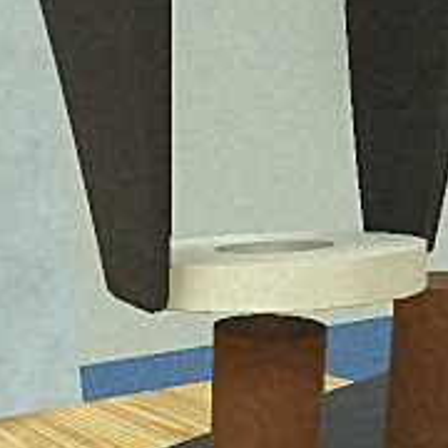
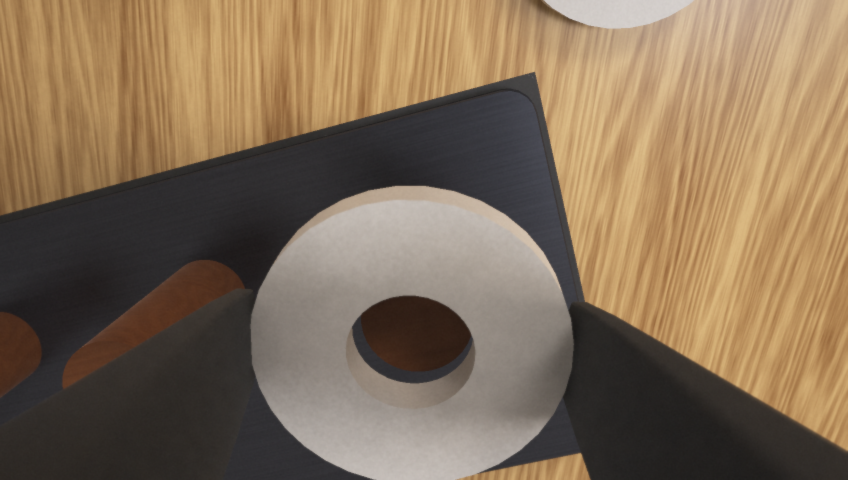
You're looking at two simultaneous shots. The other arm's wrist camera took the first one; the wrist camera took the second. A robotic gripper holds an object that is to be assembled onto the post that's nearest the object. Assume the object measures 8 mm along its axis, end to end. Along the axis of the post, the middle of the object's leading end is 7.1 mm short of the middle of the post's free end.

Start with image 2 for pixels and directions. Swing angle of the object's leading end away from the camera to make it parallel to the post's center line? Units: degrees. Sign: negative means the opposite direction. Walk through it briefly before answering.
If it were straight, the object would be seen about 24° from end-on
It's seen about 29° from end-on
Its tail end leans 29 - 24 = 5° away from the camera, so its leading end points toward the camera
=> 5
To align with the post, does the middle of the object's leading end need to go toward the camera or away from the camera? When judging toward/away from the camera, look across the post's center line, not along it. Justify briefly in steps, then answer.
Image 2: leading end at [412, 331], post at [417, 320]
Image 1: leading end at [275, 290], post at [270, 326]
Let g be the gap along the axis, d the offset away from image 2's camera, and s the offset to the right in image 2
s ≈ -0.5 mm
In image 2 it looks 2.1 mm out along the axis: 0.39 g + 0.92 d = 2.1
In image 1 it looks 6.8 mm out along the axis: 0.97 g + 0.2 d - 0.11 s = 6.8
Solving: g = 7.1 mm, d = -0.7 mm
=> away
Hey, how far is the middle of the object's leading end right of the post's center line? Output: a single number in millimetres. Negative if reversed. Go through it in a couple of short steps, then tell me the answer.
Leading end at [412, 331], post at [417, 320]
Gap along the axis ≈ 7.1 mm
Pushed straight on, it lands at [415, 316]
Its miss has a component of 2.5 px left
Scale that way ≈ 5.16 px/mm
Offset = 2.5 / 5.16 = 0.5 mm
=> -0.5
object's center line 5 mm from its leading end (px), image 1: [275, 263]
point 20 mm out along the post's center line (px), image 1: [274, 220]
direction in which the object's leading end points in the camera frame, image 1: [0.05, 0.95, 0.30]
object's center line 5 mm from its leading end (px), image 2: [411, 344]
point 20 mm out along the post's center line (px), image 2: [410, 367]
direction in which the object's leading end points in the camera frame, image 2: [0.04, -0.36, 0.93]
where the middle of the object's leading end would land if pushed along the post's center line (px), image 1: [274, 327]
